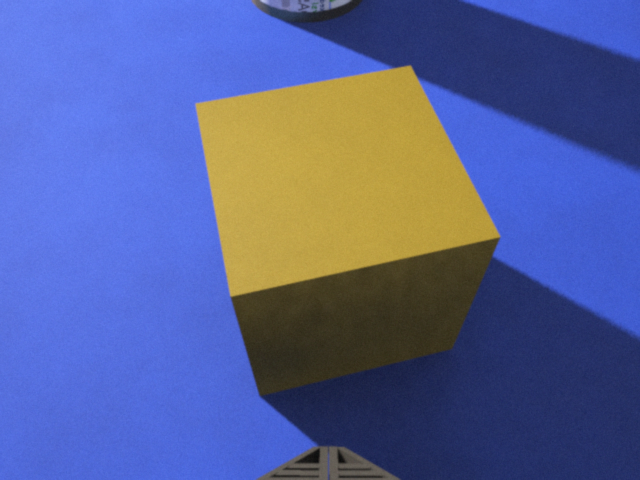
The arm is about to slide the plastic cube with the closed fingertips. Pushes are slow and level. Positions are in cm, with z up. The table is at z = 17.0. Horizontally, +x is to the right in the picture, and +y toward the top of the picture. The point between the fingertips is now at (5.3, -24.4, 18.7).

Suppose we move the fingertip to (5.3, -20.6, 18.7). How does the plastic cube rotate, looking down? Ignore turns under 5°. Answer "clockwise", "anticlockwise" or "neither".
neither
